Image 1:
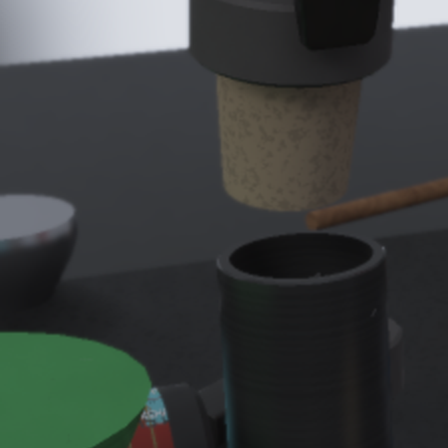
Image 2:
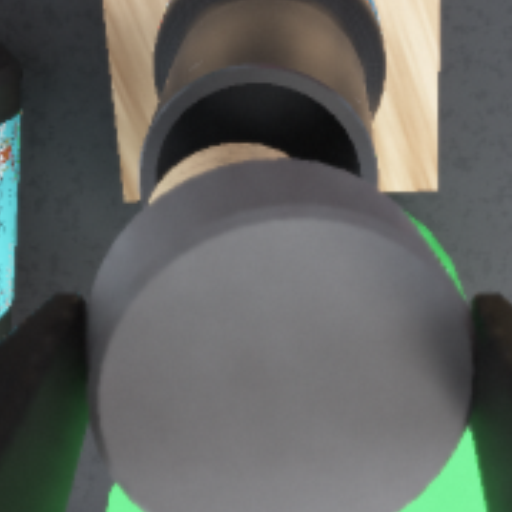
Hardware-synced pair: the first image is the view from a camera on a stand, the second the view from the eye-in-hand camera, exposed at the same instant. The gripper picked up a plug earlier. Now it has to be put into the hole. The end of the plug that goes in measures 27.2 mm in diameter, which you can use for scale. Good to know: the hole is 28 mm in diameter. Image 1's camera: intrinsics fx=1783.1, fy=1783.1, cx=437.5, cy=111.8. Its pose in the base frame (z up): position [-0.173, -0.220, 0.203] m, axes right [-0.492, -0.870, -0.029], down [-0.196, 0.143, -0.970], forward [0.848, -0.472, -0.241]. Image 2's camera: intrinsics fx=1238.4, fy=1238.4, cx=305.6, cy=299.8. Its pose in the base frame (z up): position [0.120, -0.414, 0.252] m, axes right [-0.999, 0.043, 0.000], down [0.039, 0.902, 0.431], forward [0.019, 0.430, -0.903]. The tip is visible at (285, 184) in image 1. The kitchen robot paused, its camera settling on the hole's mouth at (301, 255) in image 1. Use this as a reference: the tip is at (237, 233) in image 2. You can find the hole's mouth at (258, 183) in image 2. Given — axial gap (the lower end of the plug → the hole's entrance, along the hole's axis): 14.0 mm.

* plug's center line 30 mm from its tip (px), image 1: (290, 38)
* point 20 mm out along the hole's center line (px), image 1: (296, 155)
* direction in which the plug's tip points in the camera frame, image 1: [-0.06, 0.92, 0.38]
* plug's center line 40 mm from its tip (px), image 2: (285, 382)
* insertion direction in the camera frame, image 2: [0.00, -0.43, 0.90]
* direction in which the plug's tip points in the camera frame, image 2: [-0.17, -0.41, 0.90]
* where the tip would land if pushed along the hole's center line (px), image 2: (242, 194)
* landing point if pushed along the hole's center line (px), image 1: (289, 253)

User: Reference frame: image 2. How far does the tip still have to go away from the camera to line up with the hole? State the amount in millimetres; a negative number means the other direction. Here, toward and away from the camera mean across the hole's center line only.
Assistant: -1.9

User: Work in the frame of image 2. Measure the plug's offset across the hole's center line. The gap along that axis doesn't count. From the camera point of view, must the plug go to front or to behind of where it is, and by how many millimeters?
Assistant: To front, 1.9 mm

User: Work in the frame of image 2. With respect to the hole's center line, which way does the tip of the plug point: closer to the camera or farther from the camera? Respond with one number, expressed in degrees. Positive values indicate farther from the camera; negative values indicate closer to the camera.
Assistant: 2

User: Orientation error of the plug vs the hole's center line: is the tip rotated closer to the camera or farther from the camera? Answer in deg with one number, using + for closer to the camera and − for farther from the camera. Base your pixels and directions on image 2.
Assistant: -2

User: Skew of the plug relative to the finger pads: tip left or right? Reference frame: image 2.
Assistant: left

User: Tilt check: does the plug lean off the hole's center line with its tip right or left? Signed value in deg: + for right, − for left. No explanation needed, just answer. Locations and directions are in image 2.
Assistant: -9

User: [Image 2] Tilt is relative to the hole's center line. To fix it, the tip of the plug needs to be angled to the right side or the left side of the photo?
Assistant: It needs to be angled to the right side.
